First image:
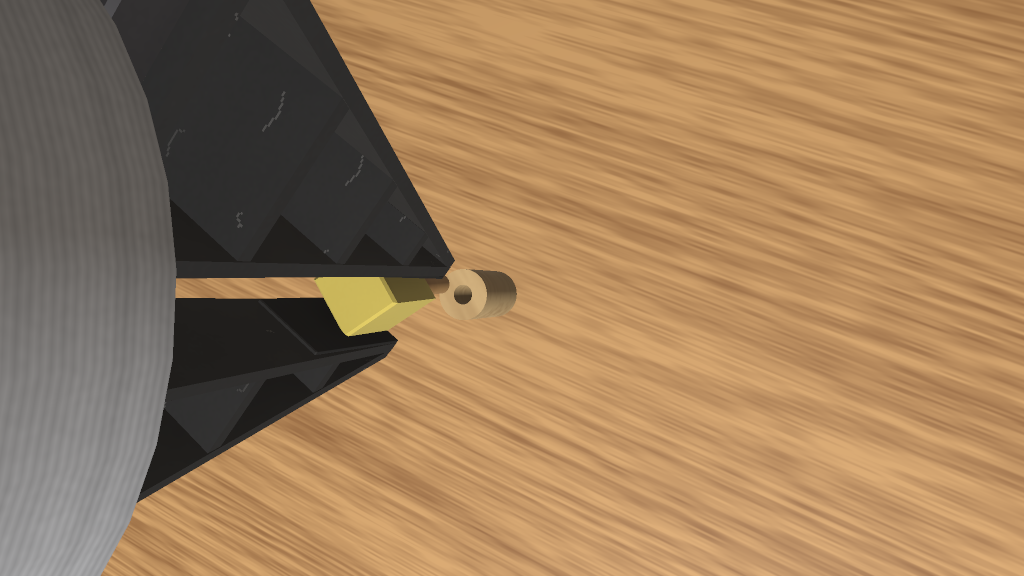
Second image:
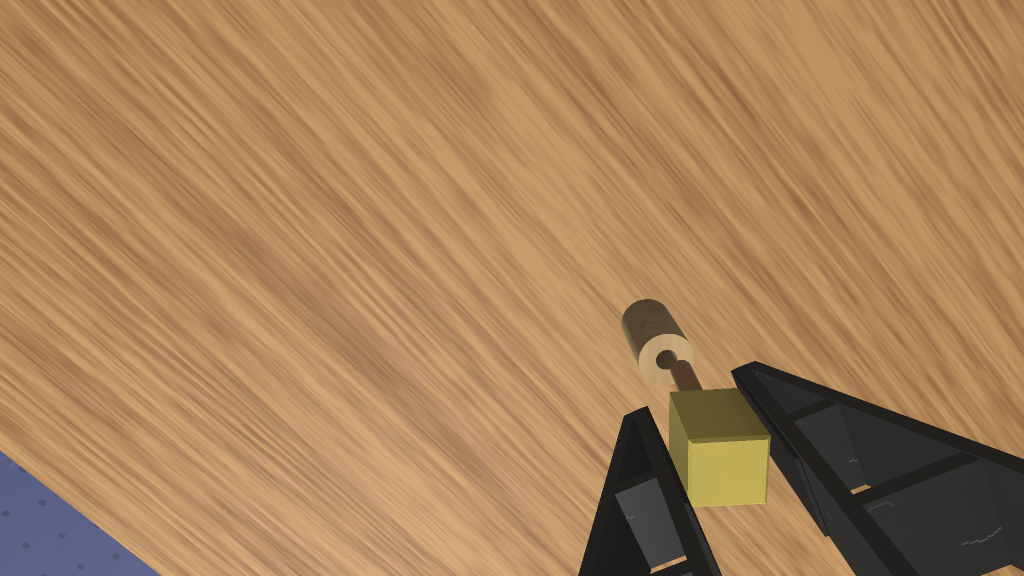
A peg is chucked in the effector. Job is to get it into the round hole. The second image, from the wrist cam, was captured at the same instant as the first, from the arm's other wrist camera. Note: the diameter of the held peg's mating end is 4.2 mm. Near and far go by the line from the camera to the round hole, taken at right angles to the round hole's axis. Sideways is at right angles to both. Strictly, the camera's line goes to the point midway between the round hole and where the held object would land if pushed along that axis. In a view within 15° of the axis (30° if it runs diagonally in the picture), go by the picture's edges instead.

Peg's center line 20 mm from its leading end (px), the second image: x=704, y=419
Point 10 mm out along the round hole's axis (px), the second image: x=677, y=380
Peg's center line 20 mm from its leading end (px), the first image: x=398, y=287

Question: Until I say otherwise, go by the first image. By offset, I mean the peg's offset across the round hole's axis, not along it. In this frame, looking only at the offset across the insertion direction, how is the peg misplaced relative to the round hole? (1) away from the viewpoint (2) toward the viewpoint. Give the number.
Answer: 1

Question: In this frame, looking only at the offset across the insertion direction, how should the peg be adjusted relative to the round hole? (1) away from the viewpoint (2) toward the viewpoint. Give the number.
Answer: 2
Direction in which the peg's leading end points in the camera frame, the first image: [0.33, -0.04, 0.94]

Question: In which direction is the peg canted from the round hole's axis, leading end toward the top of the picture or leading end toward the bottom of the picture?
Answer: Up

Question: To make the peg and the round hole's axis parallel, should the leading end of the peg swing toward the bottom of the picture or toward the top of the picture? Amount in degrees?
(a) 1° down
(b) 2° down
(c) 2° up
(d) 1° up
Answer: b
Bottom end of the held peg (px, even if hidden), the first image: x=441, y=283

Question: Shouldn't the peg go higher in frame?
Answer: No
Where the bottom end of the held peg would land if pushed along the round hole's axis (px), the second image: x=668, y=348
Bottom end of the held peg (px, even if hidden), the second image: x=680, y=368
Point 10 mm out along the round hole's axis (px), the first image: x=445, y=294
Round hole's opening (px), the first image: x=462, y=294
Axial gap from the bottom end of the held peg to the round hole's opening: 10.0 mm

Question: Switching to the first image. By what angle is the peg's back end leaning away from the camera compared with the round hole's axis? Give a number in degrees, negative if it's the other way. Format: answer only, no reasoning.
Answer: +1

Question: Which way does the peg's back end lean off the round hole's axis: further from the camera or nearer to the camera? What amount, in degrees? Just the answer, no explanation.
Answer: 1° further
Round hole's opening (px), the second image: x=666, y=359
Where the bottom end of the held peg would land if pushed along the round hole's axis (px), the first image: x=459, y=284

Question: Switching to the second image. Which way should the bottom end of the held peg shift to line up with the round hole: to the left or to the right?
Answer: Left

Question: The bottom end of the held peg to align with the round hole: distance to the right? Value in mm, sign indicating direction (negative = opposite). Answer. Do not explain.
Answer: -1.6
